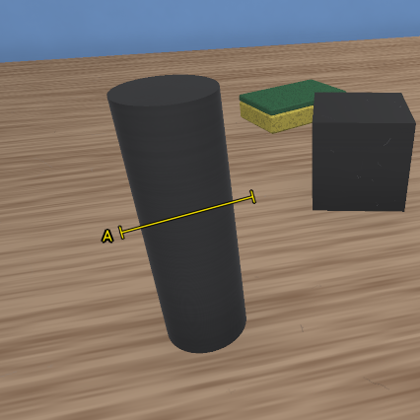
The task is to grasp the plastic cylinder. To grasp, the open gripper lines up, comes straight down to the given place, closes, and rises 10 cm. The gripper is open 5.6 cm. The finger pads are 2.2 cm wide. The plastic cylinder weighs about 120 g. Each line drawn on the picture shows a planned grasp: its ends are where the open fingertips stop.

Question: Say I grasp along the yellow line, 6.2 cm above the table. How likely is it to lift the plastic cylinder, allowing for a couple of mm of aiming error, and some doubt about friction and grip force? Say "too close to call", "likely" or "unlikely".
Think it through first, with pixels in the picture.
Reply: Open fingertips: [121, 232] and [252, 196]
Way in: clear.
The fingers overlap it by 5.2 cm from their tips.
Width at the pads: 3.8 cm
Once gripped, the pads press on it head-on.
Weight: about 120 g
Center of mass: [189, 225], 0.1 cm horizontally from the middle of where it's gripped
The pads can hold that.
Answer: likely
